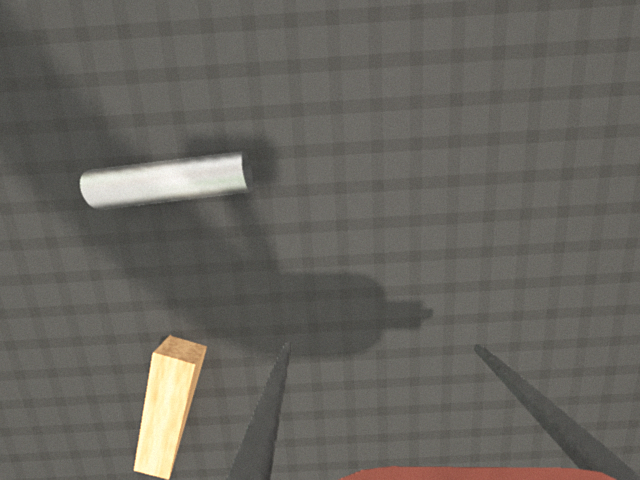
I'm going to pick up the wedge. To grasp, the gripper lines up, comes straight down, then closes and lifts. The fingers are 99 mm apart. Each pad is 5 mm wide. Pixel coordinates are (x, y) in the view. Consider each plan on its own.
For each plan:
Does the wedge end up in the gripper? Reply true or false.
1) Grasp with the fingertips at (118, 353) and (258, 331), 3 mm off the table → false
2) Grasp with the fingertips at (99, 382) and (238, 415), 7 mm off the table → true
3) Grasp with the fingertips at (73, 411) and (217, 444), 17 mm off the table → false
